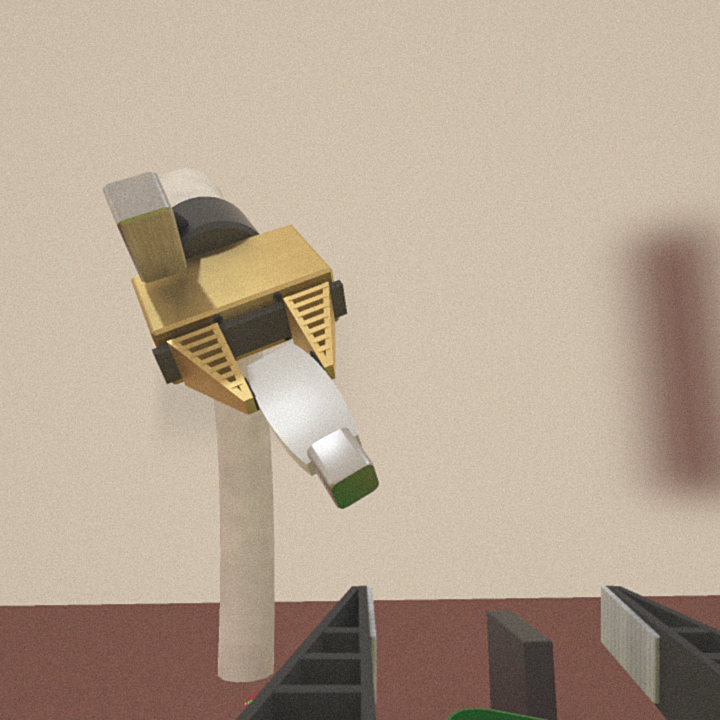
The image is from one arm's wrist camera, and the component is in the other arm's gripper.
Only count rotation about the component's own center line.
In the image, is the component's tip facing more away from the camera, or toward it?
toward
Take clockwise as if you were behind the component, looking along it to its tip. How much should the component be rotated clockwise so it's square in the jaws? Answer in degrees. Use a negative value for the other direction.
-7
